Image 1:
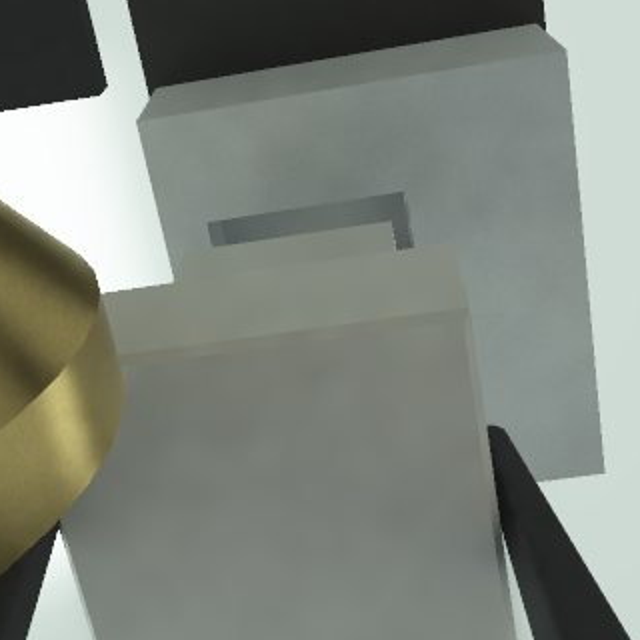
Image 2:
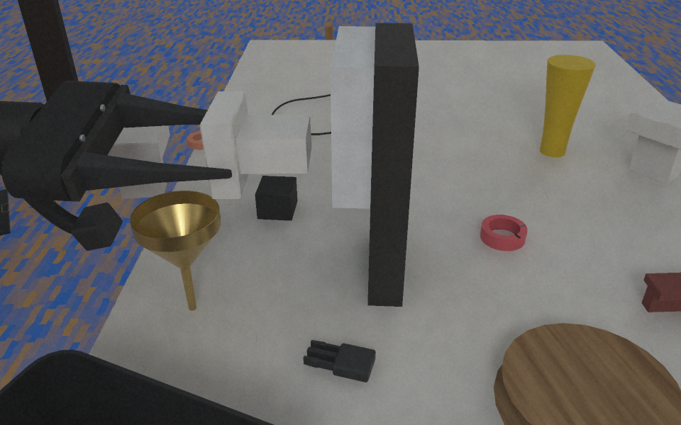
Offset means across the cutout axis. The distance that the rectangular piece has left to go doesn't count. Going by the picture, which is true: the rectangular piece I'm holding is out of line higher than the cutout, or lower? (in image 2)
lower
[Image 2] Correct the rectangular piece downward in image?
No
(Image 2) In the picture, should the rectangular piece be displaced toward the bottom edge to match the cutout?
No
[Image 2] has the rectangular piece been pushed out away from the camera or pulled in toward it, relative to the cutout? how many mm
pulled in toward the camera, 1.5 mm
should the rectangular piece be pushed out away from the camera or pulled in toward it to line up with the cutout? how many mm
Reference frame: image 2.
pushed out away from the camera, 1.5 mm
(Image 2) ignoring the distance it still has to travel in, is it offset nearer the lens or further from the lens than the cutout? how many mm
nearer the lens, 1.5 mm
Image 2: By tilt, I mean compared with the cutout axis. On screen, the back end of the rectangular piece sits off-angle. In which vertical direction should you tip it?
Up
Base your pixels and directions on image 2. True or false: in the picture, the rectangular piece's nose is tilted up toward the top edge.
True
